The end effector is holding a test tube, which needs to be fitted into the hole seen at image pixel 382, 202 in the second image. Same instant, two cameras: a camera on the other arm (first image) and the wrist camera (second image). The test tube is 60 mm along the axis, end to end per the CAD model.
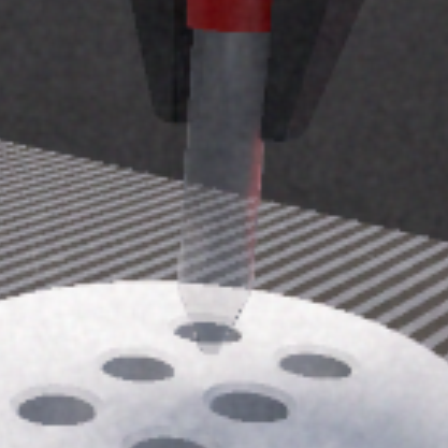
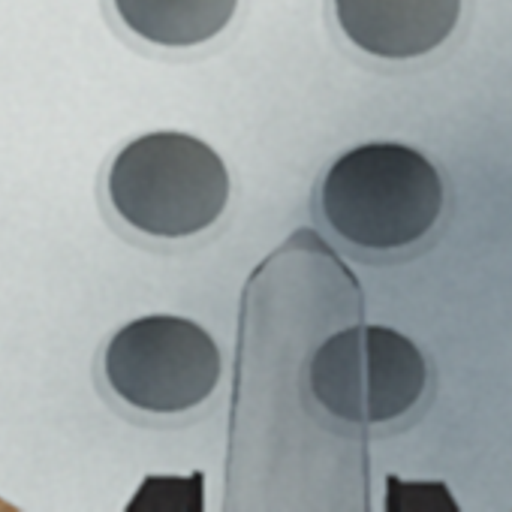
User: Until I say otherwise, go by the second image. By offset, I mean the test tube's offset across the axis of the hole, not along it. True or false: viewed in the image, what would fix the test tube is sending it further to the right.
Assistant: True
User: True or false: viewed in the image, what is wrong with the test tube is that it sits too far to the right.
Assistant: False
